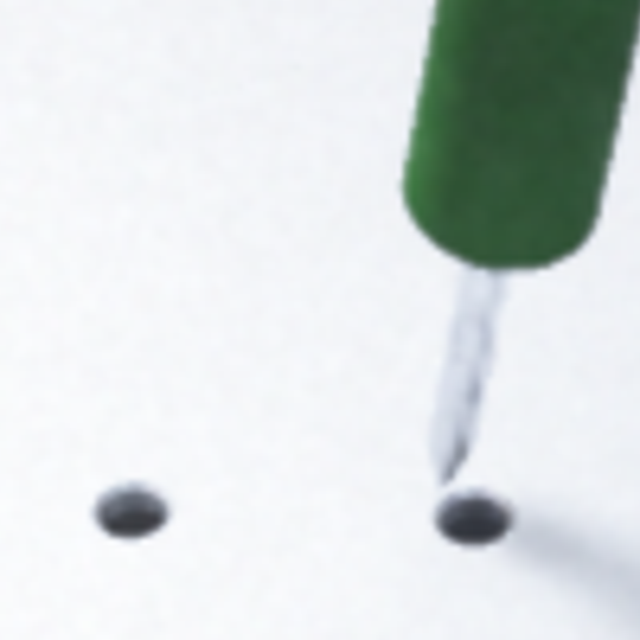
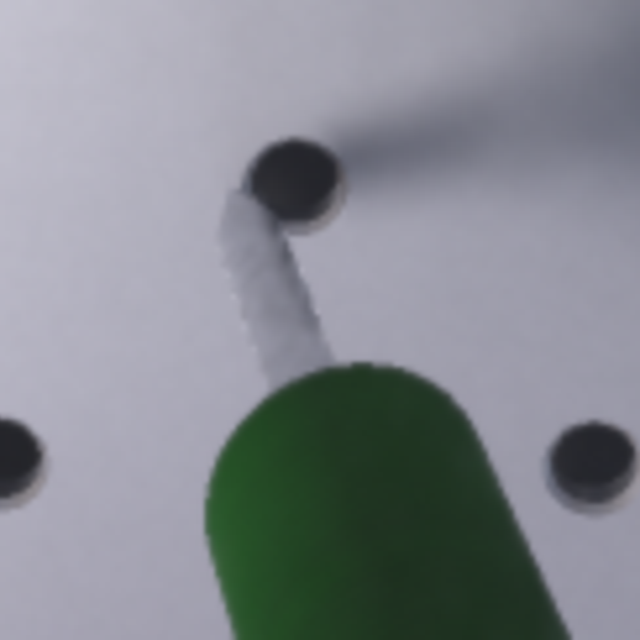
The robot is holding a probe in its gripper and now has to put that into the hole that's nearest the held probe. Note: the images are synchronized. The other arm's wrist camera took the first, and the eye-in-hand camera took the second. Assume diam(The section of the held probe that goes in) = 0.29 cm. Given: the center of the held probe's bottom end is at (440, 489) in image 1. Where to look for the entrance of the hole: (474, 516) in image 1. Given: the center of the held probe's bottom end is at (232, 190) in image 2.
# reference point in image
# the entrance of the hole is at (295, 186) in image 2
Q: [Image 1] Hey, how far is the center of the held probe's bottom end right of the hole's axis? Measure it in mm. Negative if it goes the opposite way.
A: -2
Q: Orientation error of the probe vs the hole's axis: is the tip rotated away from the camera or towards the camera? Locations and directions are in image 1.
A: Away
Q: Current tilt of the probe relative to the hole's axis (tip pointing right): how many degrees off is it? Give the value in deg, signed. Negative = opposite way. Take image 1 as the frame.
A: -9
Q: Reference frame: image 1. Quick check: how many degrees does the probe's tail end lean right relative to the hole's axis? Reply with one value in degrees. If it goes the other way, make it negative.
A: 9
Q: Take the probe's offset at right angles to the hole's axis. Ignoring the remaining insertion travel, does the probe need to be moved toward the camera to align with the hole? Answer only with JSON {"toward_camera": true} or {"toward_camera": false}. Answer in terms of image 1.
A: {"toward_camera": true}
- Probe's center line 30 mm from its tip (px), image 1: (516, 119)
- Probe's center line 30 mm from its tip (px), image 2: (381, 591)
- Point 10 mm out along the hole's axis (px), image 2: (287, 309)
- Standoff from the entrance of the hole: 0 mm
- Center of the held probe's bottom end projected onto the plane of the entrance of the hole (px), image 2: (233, 188)
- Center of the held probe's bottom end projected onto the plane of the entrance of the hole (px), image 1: (440, 492)
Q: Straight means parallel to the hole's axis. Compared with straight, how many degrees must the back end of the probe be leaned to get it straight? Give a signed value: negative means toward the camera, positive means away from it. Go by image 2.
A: +3°
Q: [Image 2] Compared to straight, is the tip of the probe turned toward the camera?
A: No
